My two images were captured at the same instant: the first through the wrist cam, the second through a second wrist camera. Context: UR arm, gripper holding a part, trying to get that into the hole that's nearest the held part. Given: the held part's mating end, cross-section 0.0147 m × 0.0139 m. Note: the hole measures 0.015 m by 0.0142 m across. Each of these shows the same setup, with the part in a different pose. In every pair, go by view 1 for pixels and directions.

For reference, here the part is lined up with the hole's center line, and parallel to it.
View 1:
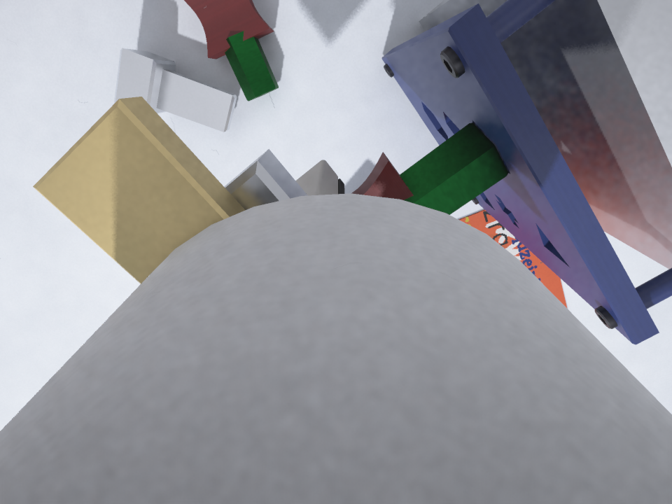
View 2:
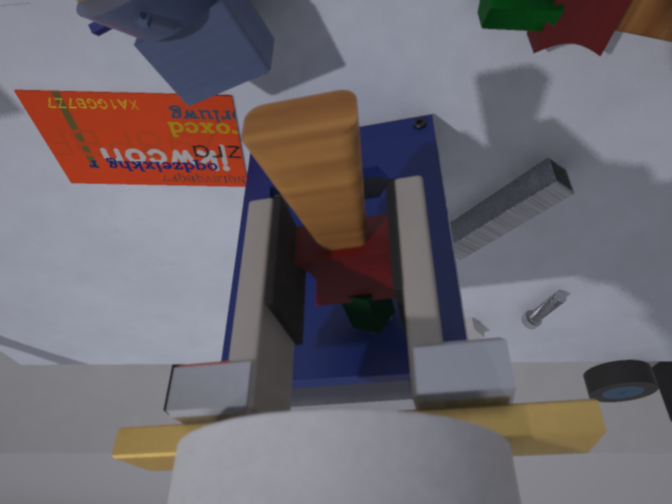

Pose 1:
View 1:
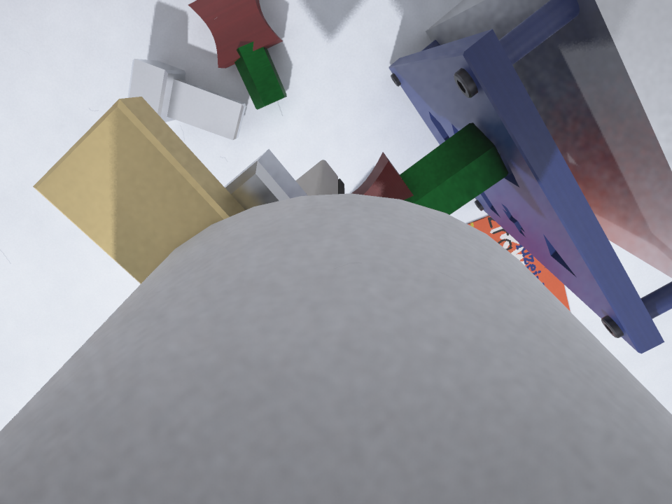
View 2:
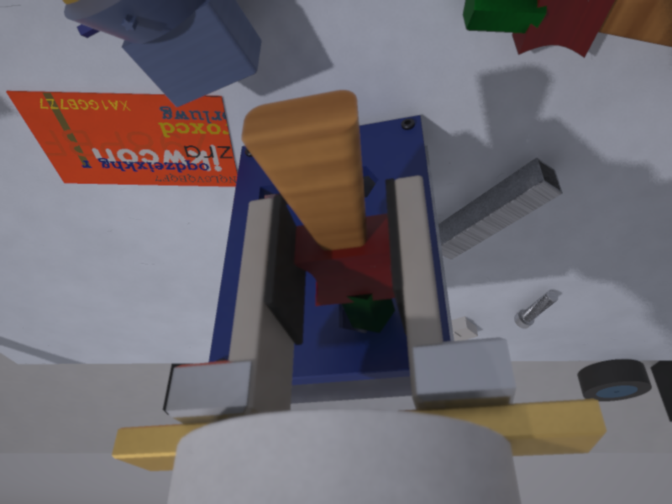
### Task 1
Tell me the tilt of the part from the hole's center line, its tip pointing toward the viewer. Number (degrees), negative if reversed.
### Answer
0
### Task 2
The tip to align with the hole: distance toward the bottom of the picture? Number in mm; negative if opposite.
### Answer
4
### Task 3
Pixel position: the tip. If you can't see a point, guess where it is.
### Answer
(489, 148)
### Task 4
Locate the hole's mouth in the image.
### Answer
(499, 162)
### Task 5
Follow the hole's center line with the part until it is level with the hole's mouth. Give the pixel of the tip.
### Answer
(491, 147)
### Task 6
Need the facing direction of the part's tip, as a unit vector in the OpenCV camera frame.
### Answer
[0.79, -0.56, -0.25]

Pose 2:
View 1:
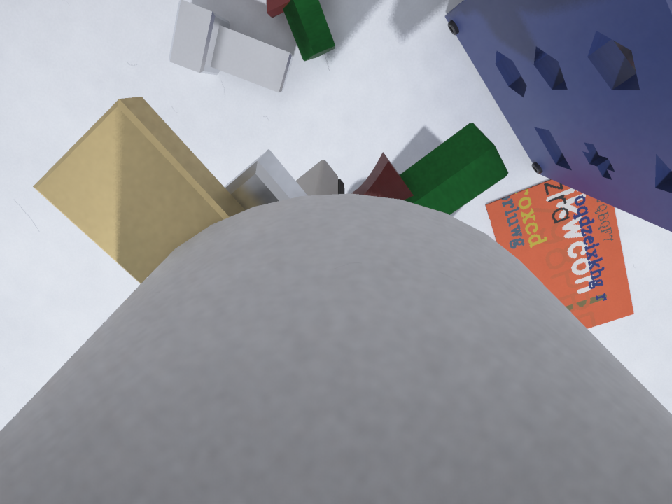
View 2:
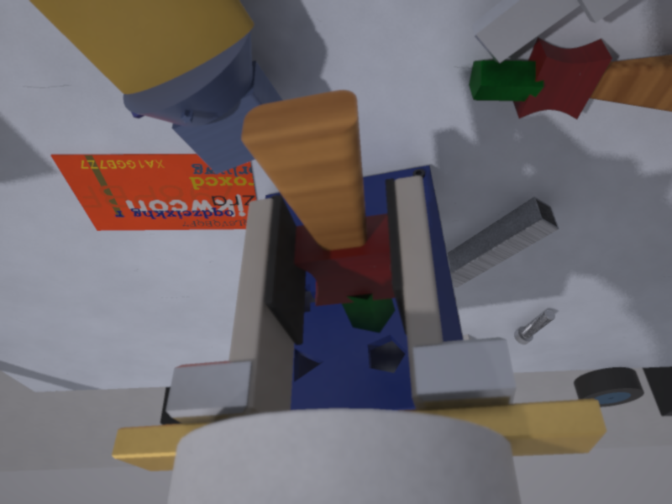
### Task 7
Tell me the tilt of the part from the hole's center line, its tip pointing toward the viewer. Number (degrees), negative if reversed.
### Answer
0
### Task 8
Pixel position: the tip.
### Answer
(489, 148)
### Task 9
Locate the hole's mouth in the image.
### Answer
(612, 64)
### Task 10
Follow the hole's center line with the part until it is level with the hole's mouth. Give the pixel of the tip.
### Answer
(606, 65)
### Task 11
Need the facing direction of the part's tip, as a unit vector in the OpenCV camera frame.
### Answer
[0.79, -0.56, -0.25]

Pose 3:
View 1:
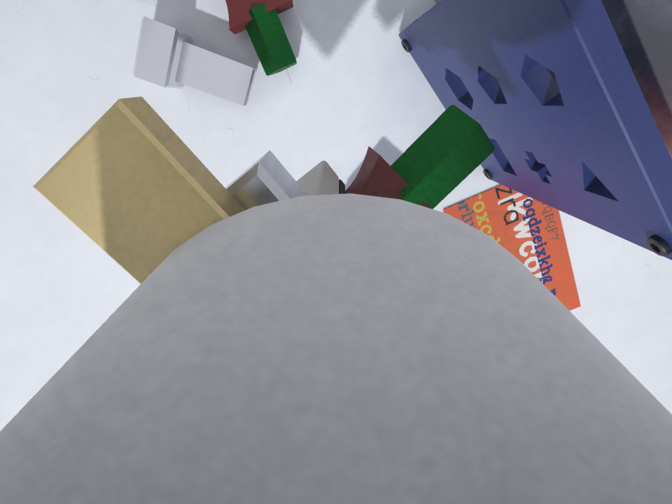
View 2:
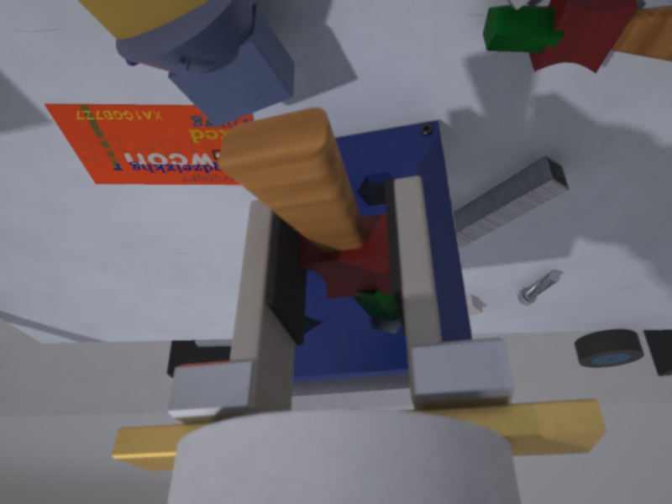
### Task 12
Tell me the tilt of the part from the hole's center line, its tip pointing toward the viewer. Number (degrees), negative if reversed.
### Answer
2
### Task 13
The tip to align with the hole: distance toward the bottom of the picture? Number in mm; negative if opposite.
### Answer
2
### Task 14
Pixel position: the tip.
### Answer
(471, 127)
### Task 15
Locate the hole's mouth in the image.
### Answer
(540, 83)
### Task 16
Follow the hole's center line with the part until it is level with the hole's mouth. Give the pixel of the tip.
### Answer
(543, 72)
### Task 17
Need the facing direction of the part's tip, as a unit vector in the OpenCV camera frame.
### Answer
[0.70, -0.69, -0.21]
